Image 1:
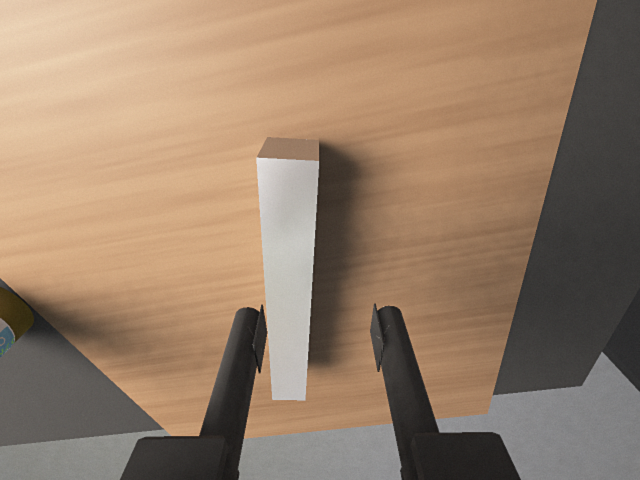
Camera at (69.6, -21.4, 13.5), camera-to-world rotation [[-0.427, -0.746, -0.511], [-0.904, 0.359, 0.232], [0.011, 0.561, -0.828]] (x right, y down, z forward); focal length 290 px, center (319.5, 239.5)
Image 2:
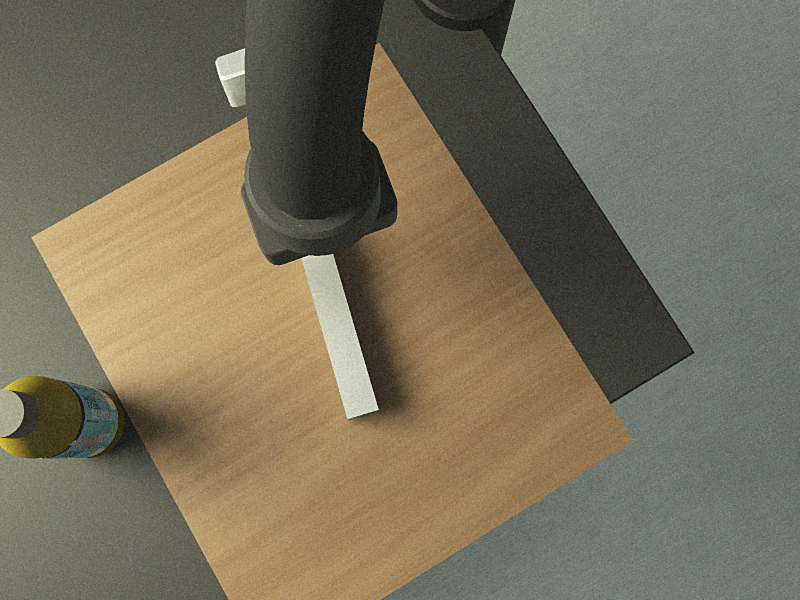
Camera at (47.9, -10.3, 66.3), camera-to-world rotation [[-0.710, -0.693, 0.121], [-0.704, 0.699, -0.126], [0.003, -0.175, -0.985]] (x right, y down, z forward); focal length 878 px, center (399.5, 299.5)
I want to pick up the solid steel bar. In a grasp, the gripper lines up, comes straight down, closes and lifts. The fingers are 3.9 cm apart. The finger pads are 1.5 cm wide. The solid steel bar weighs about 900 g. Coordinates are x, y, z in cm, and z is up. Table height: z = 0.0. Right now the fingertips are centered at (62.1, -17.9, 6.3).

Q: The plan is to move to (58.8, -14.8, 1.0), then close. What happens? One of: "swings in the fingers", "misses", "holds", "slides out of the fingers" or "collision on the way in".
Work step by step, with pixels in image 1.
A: Open fingertips: (262, 299) and (327, 298)
Their height above the table: 1.0 cm
Way in: clear.
The fingers overlap it by 1.9 cm from their tips.
Width at the pads: 2.3 cm
Once gripped, the pads press on it head-on.
Weight: about 900 g
Center of mass: (290, 297), 0.5 cm horizontally from the middle of where it's gripped
The pads can hold that.
Answer: holds

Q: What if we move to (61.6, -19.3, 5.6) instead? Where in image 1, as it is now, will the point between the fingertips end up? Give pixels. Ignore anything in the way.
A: (357, 301)

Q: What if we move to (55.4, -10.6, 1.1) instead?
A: (264, 350)
